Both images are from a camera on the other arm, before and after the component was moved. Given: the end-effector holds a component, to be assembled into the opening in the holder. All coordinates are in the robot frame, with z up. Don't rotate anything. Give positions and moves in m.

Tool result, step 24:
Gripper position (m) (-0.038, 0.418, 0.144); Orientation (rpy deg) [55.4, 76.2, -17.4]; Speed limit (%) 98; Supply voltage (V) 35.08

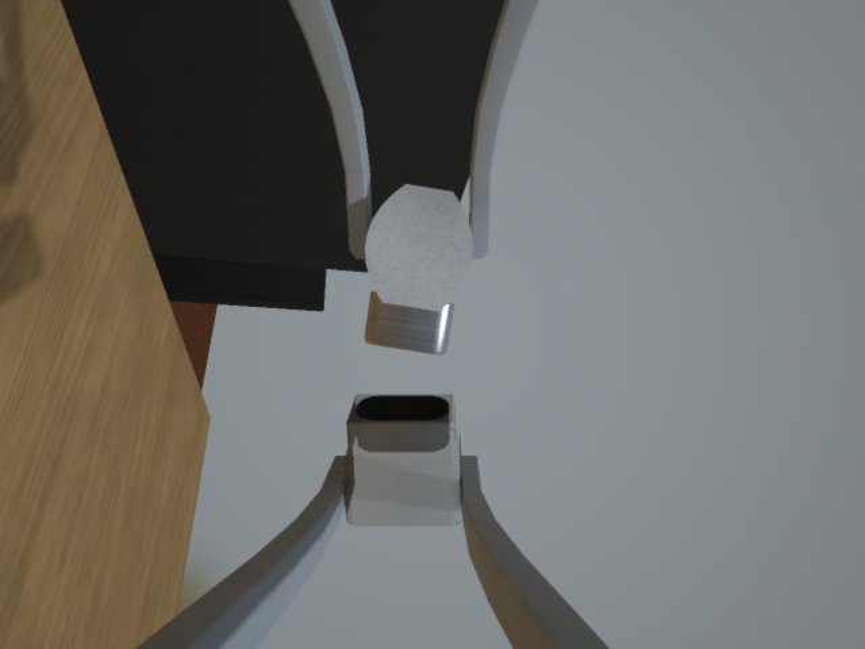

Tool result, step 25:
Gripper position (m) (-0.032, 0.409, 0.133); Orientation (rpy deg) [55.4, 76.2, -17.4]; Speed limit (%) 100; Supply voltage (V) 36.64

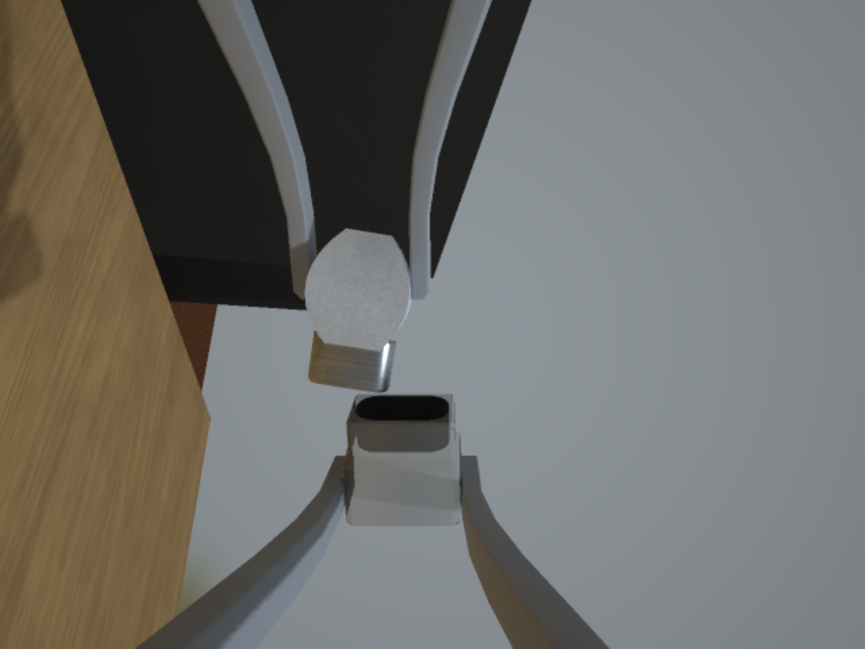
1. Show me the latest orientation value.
[55.4, 76.2, -17.4]
